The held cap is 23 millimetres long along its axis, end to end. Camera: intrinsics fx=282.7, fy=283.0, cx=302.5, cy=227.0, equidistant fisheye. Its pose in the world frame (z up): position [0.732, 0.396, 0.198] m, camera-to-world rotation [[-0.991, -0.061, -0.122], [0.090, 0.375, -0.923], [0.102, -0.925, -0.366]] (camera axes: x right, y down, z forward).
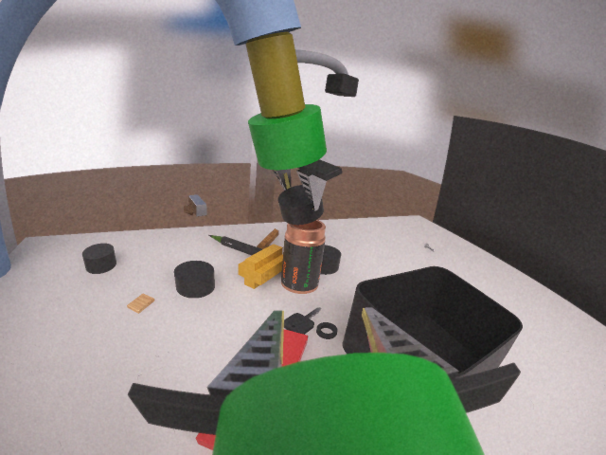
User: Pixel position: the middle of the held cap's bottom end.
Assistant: [302, 212]
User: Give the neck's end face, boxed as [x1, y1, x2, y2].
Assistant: [288, 217, 325, 230]
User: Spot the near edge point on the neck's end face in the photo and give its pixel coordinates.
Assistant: [306, 230]
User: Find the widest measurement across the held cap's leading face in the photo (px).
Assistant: 42
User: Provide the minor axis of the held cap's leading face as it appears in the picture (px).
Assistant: 23
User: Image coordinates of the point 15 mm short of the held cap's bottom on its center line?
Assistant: [300, 201]
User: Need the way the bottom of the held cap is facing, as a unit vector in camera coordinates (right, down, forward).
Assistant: [0.16, 0.80, 0.58]
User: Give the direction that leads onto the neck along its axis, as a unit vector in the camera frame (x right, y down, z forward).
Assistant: [-0.10, 0.93, 0.37]
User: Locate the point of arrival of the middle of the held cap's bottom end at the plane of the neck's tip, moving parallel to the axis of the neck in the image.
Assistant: [301, 222]
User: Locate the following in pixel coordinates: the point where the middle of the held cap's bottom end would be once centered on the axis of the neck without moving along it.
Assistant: [307, 213]
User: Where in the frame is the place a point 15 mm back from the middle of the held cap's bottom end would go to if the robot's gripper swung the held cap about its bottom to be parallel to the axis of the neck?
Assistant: [304, 199]
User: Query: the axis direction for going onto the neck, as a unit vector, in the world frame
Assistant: [0.00, 0.00, -1.00]
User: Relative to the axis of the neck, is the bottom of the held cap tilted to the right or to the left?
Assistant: Right
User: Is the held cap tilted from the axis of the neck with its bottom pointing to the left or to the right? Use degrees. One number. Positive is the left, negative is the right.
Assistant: -14
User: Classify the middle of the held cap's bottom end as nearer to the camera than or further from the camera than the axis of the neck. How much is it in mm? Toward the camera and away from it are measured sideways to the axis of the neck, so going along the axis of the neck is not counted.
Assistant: Can't tell exactly from this view: probably between 8 mm nearer and 6 mm further. A closer look or another angle would help.
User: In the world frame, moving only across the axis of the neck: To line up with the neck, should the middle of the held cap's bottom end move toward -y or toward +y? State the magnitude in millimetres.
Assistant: Hard to tell from this view: probably between 4 mm -y and 9 mm +y. I'd look again from closer, or from another side.
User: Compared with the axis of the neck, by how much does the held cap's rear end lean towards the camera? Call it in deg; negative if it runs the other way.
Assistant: 16
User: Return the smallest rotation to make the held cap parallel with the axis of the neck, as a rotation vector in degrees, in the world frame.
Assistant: [13, -17, 0]
